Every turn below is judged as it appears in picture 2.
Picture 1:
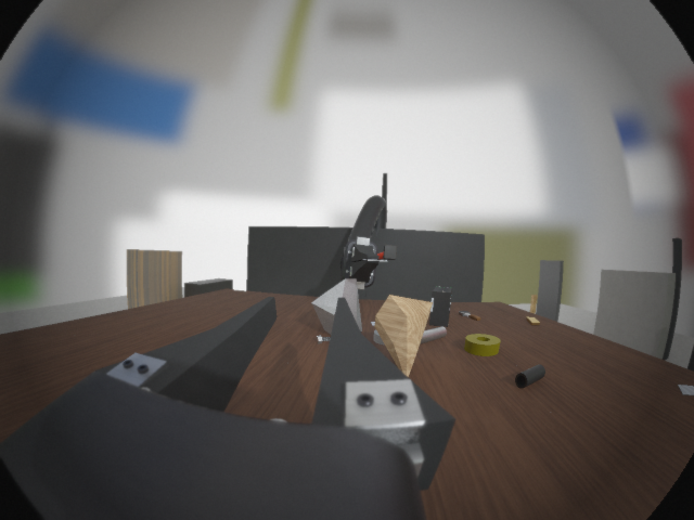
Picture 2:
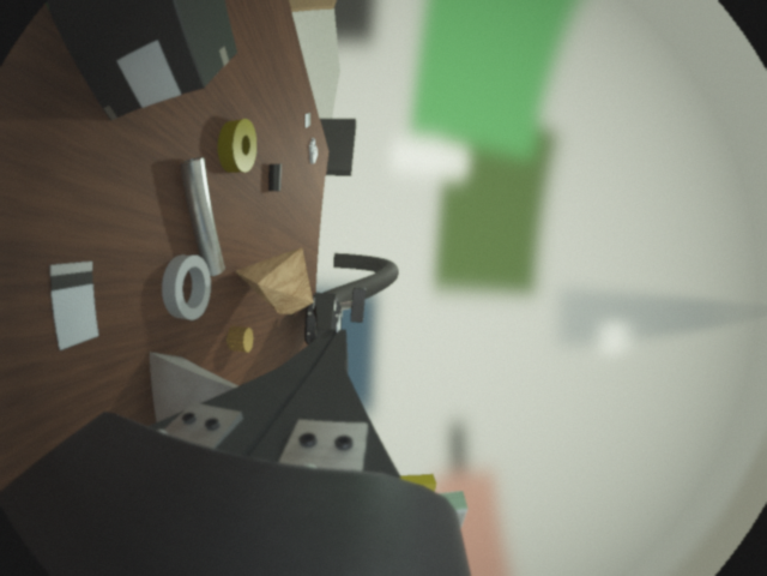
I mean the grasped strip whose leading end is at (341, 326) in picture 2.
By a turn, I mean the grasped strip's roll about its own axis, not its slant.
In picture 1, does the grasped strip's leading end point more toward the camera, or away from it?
Toward
